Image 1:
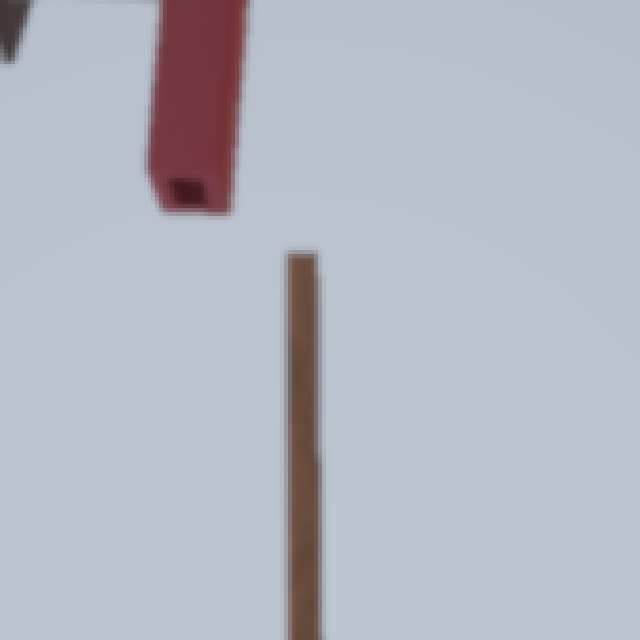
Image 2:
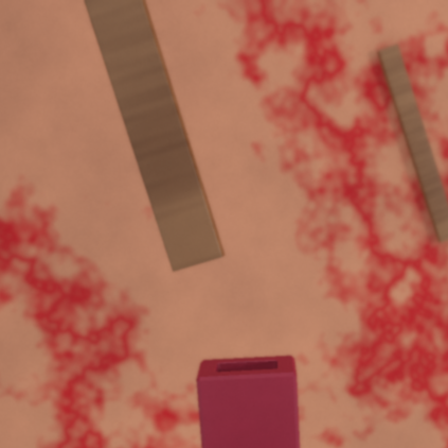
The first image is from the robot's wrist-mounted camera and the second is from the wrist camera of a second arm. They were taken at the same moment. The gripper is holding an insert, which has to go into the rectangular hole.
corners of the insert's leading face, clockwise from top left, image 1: (286, 251), (318, 251), (317, 291), (286, 291)
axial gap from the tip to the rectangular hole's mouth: 11.2 mm

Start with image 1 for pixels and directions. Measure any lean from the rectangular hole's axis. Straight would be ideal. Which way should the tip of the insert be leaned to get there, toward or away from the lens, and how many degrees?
Toward the lens, 14.6°

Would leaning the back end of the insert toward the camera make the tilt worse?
Yes

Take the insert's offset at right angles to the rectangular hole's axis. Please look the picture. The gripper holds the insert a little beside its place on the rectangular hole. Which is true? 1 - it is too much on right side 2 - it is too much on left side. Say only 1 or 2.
1

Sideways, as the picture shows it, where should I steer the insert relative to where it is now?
Further left
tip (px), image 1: (302, 271)

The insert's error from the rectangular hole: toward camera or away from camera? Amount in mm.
Toward camera, 8.1 mm.

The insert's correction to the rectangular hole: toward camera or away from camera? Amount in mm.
Away from camera, 8.1 mm.
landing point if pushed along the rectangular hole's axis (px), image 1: (309, 175)
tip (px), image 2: (199, 263)
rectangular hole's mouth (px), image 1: (189, 193)

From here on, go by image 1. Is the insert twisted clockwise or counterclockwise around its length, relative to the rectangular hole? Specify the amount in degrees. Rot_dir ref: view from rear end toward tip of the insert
clockwise, 3.7°
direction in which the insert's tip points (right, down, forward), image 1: [0.00, -0.93, 0.37]
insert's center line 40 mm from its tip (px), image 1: (304, 601)
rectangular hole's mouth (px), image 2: (246, 365)
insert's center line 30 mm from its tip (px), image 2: (130, 47)
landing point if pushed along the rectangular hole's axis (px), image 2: (205, 340)
